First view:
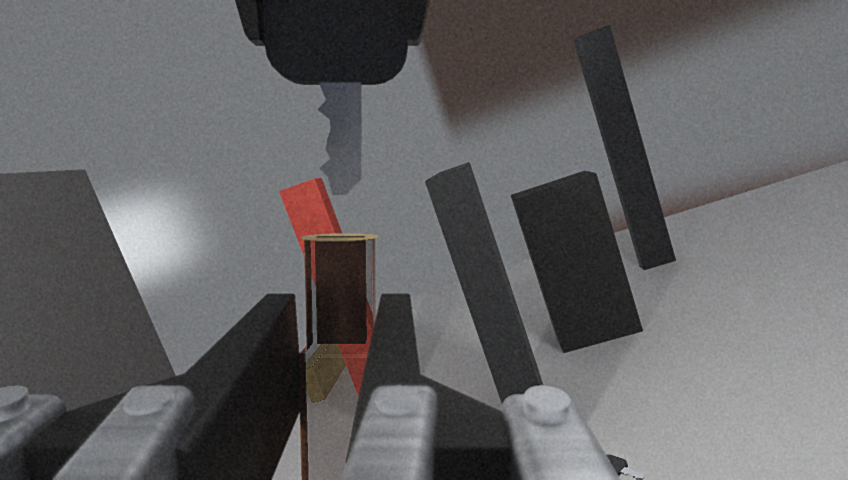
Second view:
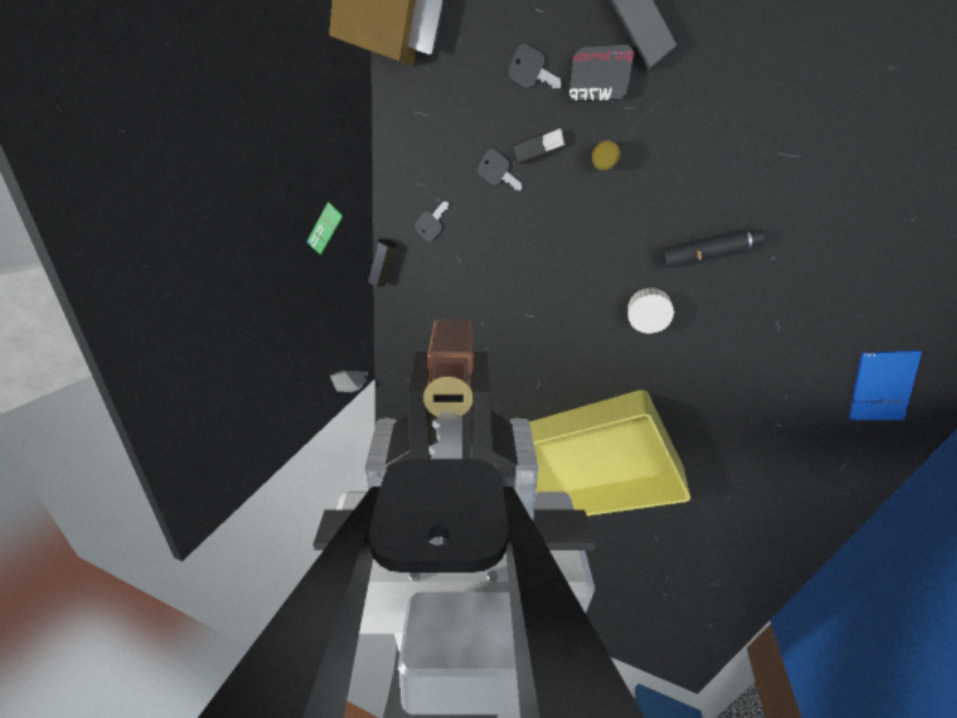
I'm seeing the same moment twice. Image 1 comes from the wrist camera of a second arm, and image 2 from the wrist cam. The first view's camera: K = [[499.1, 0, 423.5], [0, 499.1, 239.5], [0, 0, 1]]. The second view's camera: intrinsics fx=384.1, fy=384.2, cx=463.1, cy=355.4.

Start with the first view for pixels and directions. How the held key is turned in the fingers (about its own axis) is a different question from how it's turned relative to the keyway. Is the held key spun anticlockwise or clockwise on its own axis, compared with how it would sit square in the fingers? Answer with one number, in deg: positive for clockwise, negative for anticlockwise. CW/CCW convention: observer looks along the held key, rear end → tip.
0
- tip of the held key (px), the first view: [339, 194]
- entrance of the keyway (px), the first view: [340, 237]
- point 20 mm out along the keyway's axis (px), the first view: [338, 124]
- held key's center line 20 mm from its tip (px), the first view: [337, 80]
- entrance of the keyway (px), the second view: [448, 398]
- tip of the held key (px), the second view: [447, 413]
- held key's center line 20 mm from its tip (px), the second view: [443, 465]
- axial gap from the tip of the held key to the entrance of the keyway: 8 mm
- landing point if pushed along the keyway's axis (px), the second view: [448, 398]
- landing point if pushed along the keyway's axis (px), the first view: [340, 237]
